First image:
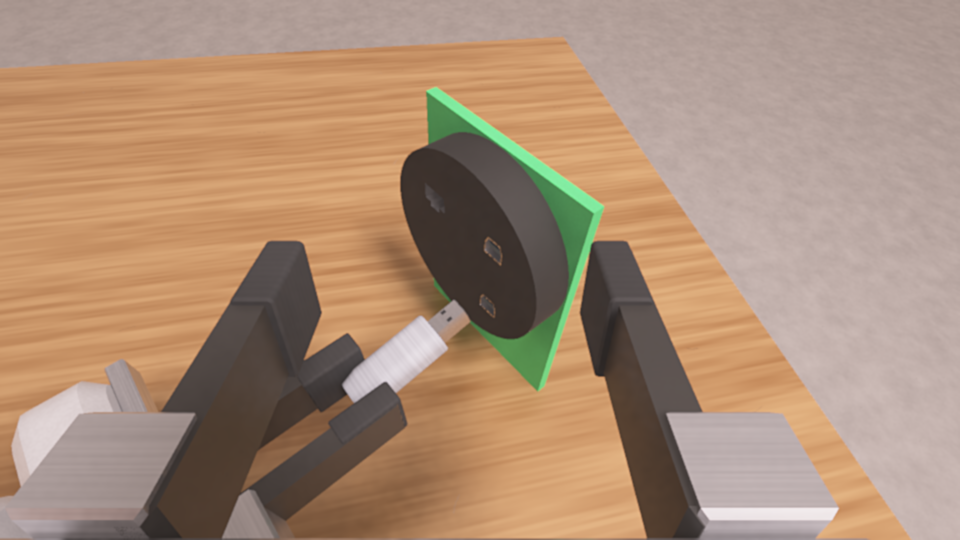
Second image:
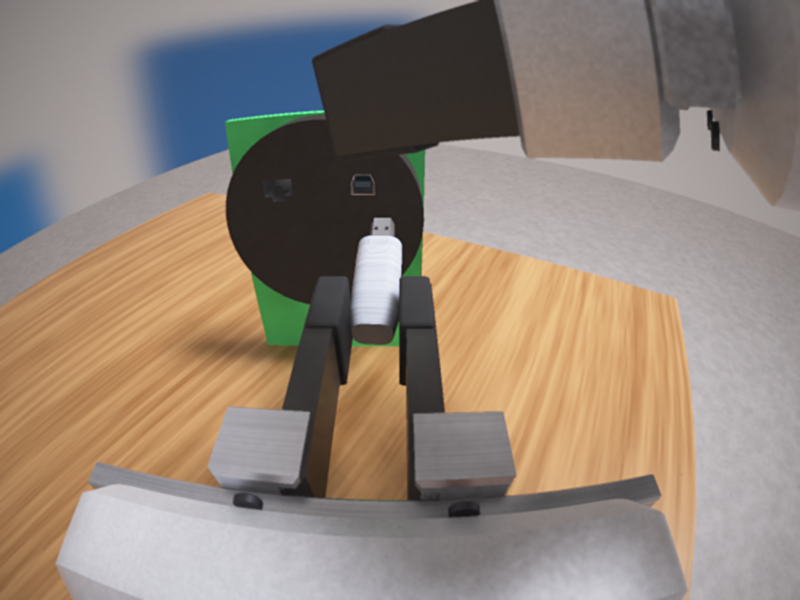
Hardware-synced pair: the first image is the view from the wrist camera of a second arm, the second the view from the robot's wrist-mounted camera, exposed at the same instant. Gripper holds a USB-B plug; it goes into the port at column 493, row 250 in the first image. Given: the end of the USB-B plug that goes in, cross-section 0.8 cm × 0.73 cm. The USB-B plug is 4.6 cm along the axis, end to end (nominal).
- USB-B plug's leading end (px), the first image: [461, 309]
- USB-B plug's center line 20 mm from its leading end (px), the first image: [416, 347]
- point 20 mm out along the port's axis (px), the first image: [449, 277]
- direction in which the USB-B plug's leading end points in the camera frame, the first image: [0.76, -0.62, 0.19]
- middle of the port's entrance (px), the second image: [362, 184]
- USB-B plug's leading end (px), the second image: [382, 225]
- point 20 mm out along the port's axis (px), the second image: [357, 202]
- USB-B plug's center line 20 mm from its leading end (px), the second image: [378, 266]
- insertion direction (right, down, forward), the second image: [0.00, -0.56, 0.83]
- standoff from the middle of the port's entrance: 2.13 cm
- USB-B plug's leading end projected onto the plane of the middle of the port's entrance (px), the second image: [385, 204]
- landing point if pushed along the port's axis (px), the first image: [507, 279]

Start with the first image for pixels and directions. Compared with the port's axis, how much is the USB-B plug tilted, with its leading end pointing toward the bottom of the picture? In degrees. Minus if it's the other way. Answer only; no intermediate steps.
-7

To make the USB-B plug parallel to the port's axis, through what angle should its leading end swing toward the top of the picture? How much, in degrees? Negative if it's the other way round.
-7

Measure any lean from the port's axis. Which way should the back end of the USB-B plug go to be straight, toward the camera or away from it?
Toward the camera, by 16°.

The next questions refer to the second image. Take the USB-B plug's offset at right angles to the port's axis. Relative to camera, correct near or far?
Near

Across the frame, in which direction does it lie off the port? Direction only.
right

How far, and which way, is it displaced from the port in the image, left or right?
10.0 mm right
